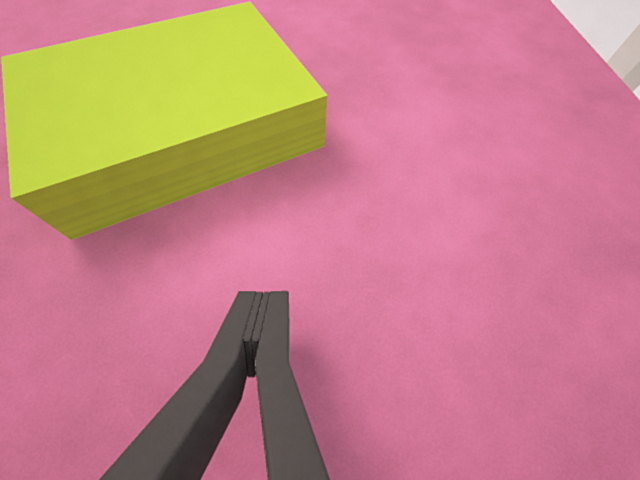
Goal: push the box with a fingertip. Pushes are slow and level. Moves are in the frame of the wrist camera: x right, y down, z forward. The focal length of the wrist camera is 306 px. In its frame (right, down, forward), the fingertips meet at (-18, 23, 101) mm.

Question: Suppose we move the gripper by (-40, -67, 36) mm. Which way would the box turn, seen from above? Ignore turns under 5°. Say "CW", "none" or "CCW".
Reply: none

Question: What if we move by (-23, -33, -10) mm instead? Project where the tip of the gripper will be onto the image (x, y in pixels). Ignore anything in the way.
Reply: (182, 205)
